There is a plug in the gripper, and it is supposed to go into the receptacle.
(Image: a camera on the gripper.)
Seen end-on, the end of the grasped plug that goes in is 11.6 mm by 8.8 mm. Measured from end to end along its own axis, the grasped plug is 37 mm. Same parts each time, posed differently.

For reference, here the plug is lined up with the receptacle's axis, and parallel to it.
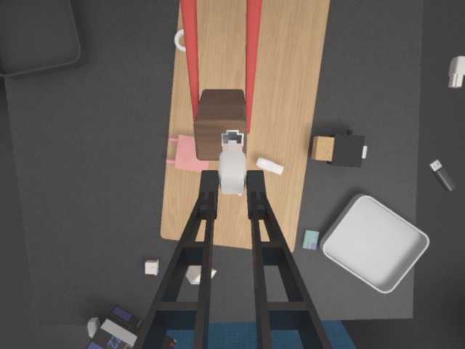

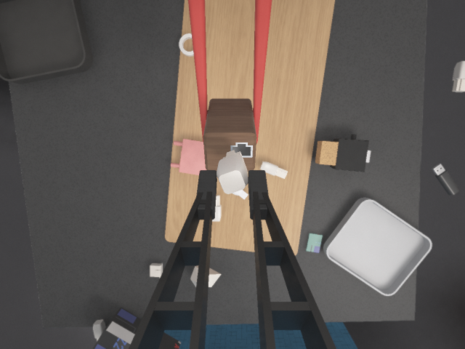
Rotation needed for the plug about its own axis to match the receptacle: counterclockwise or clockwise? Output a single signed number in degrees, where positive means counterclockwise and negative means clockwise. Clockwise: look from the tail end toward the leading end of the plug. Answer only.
-21
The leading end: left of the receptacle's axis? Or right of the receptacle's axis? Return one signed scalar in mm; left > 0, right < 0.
+5.4
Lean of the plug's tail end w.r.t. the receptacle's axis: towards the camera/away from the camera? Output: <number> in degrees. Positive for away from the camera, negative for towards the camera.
-15
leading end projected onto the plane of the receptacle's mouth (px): x=233, y=151

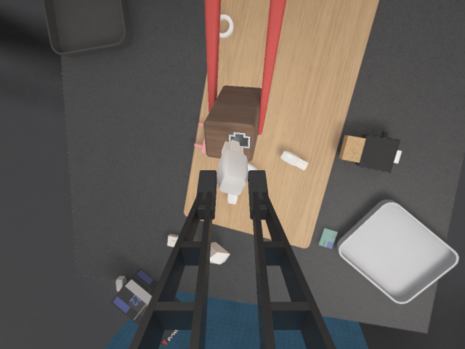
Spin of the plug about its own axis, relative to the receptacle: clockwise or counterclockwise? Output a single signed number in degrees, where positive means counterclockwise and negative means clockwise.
-20
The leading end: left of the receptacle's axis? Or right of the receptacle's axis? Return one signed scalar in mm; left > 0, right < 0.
+3.0
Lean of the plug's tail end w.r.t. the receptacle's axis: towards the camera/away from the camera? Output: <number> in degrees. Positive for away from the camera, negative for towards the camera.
-7
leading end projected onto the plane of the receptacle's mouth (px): x=236, y=134

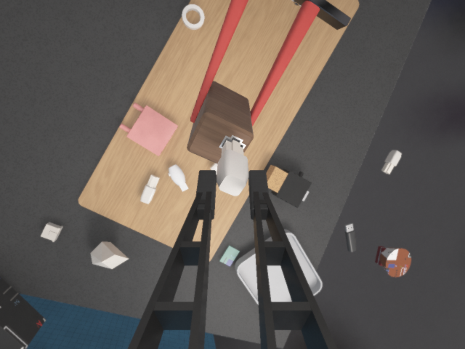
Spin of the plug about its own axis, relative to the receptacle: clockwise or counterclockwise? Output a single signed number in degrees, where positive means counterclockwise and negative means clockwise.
0
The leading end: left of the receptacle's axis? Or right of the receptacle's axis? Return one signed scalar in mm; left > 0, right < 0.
0.0
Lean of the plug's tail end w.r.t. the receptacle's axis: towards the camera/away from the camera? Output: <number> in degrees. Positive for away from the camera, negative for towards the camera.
0
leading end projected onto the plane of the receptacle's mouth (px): x=232, y=146
